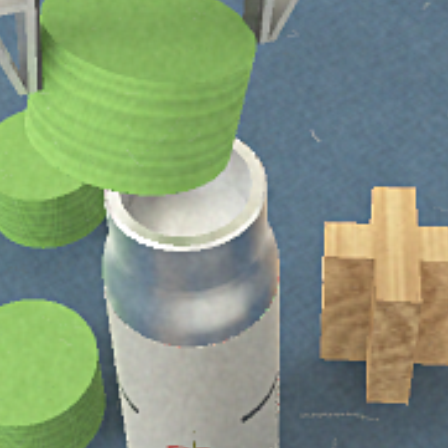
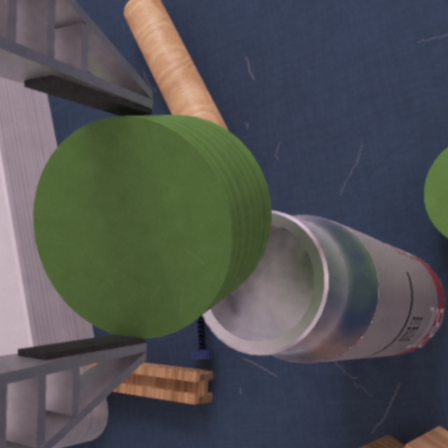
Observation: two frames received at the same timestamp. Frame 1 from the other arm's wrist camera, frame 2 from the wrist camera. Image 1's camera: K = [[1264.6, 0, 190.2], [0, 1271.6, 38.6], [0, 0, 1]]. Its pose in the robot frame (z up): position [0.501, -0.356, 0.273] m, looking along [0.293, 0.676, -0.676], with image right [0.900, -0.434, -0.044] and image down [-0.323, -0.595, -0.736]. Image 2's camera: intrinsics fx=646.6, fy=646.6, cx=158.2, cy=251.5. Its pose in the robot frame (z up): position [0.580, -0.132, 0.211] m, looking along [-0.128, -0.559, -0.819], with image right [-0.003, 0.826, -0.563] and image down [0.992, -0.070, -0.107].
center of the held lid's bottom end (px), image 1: (128, 133)
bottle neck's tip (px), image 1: (185, 183)
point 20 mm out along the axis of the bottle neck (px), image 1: (180, 115)
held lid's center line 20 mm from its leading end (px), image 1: (146, 40)
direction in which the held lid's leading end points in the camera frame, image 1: [-0.18, 0.87, 0.46]
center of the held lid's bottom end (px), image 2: (179, 212)
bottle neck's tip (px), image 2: (256, 281)
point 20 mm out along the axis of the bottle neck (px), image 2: (213, 274)
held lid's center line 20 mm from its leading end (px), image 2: (133, 228)
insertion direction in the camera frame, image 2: [0.56, 0.11, 0.82]
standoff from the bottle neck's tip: 25.7 mm
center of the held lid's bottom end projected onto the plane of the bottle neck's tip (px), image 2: (237, 229)
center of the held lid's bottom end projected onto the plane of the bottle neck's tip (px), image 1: (138, 222)
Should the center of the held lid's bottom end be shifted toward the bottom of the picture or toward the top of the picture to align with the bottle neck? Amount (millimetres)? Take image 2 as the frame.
down, 10.9 mm
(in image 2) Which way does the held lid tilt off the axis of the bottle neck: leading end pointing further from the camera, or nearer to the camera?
further
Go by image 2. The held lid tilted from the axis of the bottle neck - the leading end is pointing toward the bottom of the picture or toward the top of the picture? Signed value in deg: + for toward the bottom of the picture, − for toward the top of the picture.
-15
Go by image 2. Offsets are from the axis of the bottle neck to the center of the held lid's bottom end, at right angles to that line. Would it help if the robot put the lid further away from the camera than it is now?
No
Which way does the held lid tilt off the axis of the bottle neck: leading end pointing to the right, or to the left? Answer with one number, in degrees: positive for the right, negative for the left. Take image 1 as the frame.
-14
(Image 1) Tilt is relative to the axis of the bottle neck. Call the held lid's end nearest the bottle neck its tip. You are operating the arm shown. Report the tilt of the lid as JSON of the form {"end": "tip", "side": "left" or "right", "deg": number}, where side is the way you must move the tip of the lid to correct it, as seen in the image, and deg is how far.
{"end": "tip", "side": "right", "deg": 14}
